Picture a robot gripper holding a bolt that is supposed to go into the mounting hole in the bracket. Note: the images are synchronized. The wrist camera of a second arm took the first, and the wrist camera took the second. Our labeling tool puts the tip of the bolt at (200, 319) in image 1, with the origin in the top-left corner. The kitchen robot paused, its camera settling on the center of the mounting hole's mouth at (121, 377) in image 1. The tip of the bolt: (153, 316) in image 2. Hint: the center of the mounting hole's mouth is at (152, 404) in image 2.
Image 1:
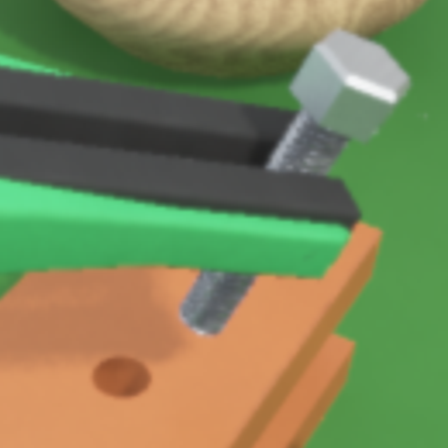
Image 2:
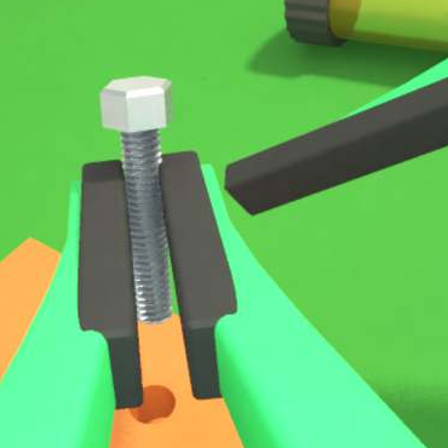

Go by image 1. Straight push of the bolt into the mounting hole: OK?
Not yet. Swing the bolt's tail end 21° left, pivoting on its lower end. Move the bolt 7 mm left. Then push it straight in.

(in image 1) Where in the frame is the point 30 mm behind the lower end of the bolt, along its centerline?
(360, 69)

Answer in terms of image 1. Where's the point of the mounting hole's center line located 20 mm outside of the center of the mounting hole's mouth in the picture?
(130, 218)

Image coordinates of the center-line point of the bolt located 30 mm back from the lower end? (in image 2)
(136, 91)

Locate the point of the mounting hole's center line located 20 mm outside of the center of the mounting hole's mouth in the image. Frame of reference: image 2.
(121, 297)

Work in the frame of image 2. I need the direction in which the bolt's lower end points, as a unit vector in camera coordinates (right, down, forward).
[0.08, 0.95, 0.31]

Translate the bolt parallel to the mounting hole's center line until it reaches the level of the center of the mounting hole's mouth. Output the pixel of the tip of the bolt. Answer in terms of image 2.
(165, 359)

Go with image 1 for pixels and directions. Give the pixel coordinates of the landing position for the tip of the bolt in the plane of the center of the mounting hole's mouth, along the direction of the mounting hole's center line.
(193, 381)
